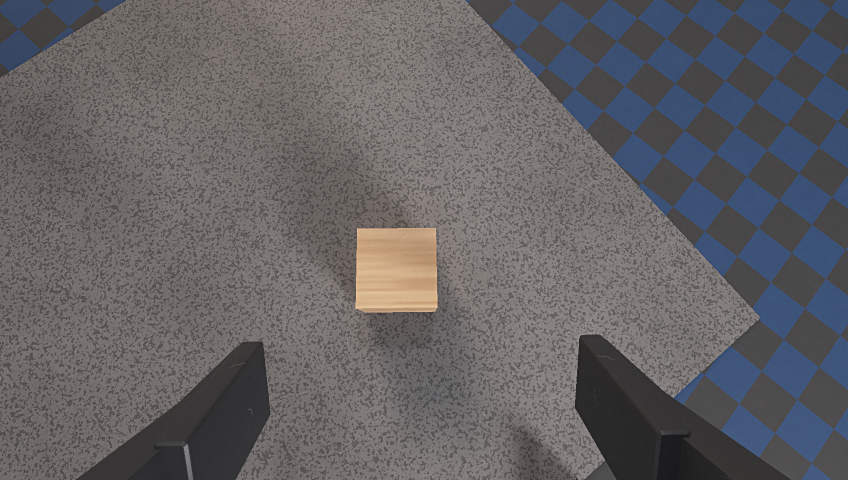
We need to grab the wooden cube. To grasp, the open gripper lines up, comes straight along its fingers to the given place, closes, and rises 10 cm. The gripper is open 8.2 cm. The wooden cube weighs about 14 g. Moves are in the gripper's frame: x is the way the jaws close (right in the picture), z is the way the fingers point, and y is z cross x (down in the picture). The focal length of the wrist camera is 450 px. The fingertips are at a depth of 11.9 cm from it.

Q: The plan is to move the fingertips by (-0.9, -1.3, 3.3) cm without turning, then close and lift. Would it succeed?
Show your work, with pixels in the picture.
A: Open fingertips: (267, 292) and (516, 287)
Their height above the table: 3.9 cm
Way in: clear.
Between the pads: nothing. They close 0.7 cm short of it.
Answer: No.

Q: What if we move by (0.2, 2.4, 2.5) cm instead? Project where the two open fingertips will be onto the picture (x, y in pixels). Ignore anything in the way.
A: (305, 403) and (553, 398)

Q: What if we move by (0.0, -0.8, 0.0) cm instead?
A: (264, 350) and (578, 344)

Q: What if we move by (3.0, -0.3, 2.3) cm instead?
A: (387, 330) and (646, 325)

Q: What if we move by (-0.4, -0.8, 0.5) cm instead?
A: (255, 341) and (556, 335)
